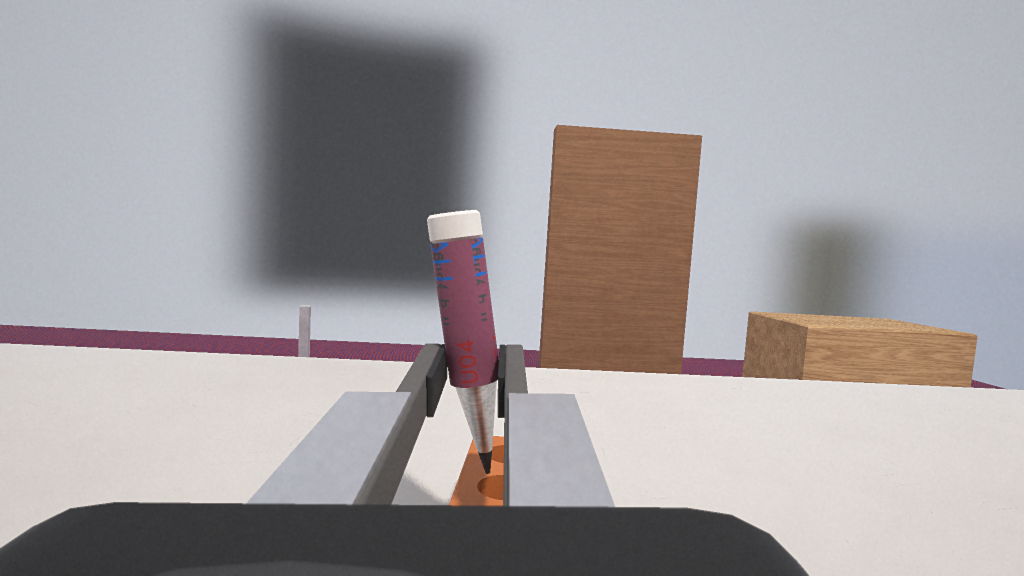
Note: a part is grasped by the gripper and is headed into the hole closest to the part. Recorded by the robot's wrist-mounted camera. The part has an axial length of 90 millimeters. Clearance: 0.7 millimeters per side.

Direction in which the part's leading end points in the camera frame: [0.12, 0.99, 0.12]
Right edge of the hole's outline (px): [530, 488]
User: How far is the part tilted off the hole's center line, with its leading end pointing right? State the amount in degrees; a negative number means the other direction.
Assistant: 10.4
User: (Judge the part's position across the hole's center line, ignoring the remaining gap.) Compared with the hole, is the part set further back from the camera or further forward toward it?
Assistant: Further forward
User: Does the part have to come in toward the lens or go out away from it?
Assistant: out
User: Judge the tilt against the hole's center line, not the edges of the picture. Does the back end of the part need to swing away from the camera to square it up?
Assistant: Yes
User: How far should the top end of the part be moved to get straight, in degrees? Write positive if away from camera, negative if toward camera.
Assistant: +2.2°
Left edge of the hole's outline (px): [477, 485]
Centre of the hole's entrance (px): [503, 487]
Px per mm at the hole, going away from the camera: 1.3
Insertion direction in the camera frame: [-0.06, 0.99, 0.08]
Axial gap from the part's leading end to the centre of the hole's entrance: 6.1 mm
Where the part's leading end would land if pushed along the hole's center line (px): [486, 489]
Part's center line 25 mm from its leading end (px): [478, 403]
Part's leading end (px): [487, 472]
